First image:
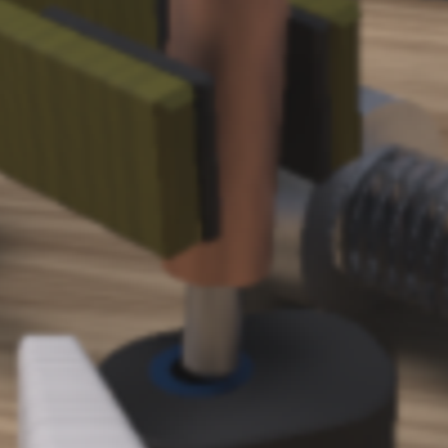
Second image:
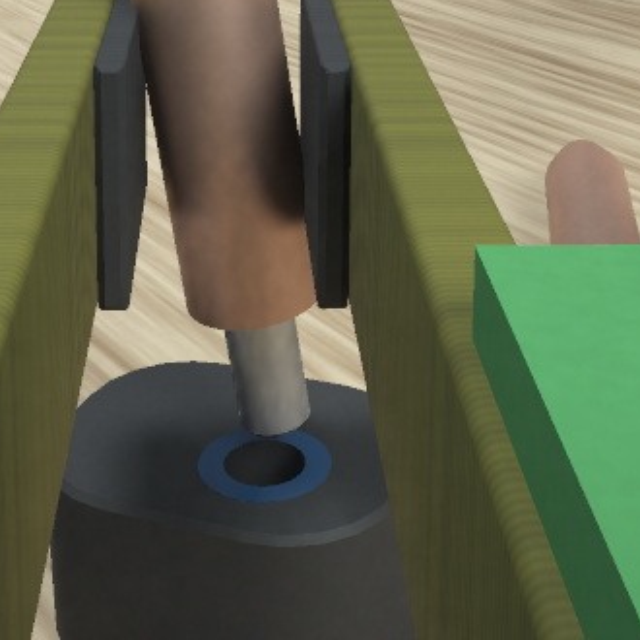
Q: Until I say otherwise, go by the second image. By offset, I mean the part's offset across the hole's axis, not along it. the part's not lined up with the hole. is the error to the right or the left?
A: to the right
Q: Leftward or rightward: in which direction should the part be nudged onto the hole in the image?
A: Leftward
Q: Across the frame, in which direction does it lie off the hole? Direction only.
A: right
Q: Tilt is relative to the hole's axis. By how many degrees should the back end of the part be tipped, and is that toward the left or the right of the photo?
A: 7°, toward the right.
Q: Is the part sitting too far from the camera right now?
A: Yes
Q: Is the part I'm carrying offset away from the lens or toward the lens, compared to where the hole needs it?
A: It's offset away from the lens.
